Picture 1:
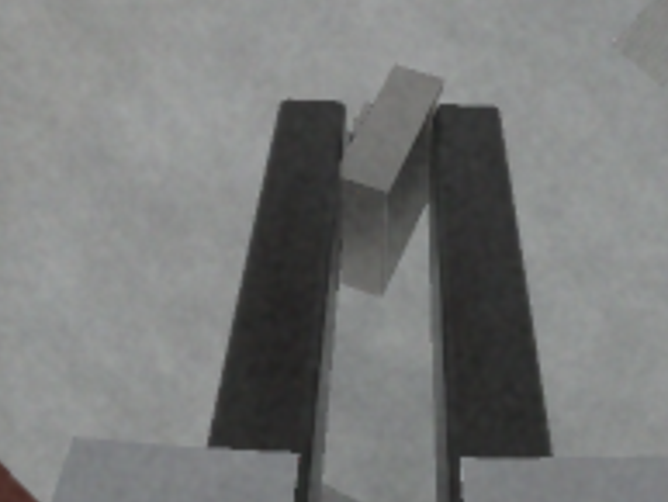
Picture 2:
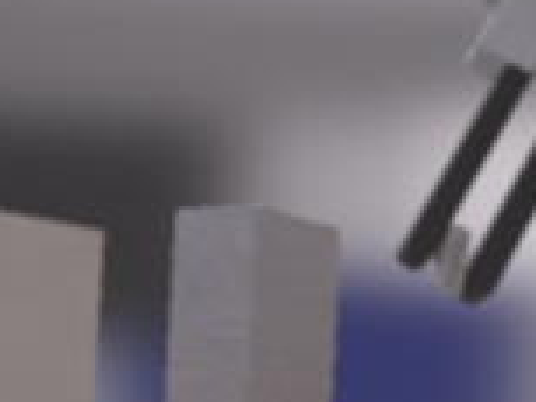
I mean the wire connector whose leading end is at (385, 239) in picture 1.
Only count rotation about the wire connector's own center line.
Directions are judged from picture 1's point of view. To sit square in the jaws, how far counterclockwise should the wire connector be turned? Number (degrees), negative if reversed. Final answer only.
19.8
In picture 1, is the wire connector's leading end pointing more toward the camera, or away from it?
Away
